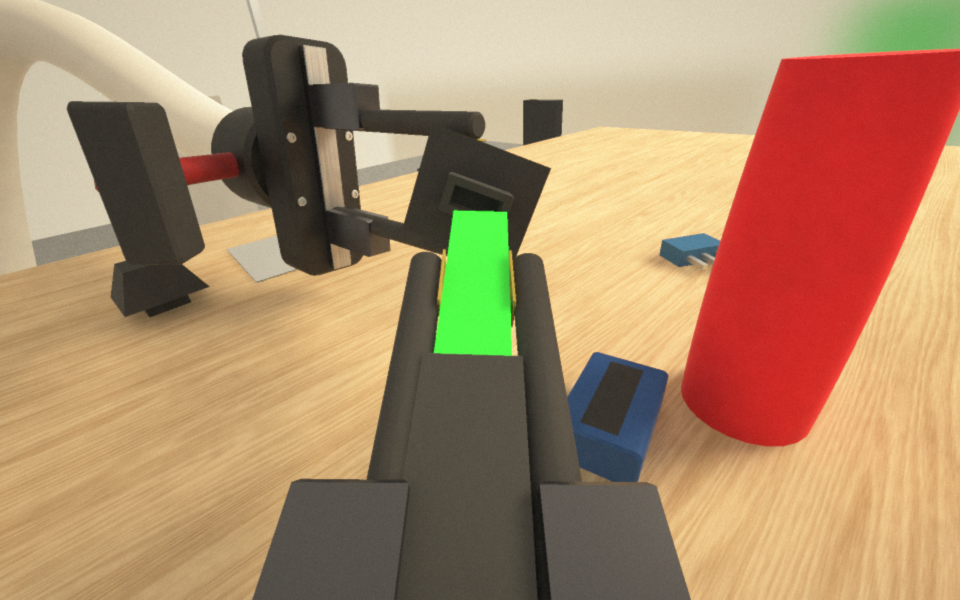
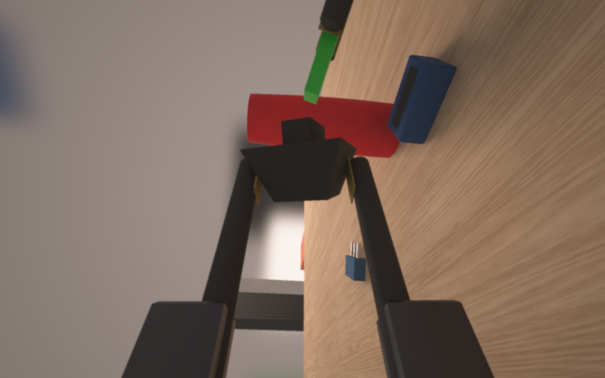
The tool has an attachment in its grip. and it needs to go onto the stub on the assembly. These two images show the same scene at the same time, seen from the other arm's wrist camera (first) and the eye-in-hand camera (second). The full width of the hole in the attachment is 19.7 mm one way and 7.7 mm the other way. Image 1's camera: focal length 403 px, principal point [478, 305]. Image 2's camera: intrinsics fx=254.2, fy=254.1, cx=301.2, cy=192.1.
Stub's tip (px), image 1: [480, 219]
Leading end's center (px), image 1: [476, 203]
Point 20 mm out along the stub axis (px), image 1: [481, 191]
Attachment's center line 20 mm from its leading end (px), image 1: [474, 196]
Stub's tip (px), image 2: [310, 97]
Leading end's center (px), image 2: [304, 124]
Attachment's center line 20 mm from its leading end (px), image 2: [307, 165]
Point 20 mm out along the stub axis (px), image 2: [297, 137]
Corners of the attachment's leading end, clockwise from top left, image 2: [280, 121], [310, 116], [324, 126], [299, 130]
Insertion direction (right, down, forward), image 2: [0.32, -0.94, -0.12]
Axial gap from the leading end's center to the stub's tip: 13.1 mm
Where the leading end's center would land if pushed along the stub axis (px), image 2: [312, 97]
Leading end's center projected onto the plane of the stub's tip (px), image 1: [475, 222]

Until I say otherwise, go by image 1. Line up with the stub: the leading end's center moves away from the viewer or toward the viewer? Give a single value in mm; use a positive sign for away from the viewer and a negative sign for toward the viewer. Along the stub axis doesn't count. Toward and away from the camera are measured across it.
-1.2

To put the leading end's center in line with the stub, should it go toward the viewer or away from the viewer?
Toward

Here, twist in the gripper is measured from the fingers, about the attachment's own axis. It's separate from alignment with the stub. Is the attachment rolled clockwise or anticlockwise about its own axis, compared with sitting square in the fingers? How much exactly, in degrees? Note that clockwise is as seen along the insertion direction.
18.3° anticlockwise

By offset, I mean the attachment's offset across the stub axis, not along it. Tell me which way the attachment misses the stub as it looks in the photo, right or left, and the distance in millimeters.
Left, 1.8 millimeters

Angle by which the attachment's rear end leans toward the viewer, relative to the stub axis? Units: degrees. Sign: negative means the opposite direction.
-22.8

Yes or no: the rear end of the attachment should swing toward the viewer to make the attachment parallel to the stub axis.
Yes

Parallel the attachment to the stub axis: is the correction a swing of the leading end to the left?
Yes

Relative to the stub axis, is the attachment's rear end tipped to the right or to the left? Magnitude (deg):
2.9° left

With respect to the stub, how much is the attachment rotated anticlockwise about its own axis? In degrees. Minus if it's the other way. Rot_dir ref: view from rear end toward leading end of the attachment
18.9

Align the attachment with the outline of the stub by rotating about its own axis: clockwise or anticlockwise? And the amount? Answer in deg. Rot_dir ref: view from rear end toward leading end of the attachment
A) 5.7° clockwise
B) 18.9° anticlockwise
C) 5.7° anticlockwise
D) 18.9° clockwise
D

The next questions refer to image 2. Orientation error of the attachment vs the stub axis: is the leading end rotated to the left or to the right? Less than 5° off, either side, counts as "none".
Left

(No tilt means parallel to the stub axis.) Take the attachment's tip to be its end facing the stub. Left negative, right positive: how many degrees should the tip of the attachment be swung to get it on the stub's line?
22.4°
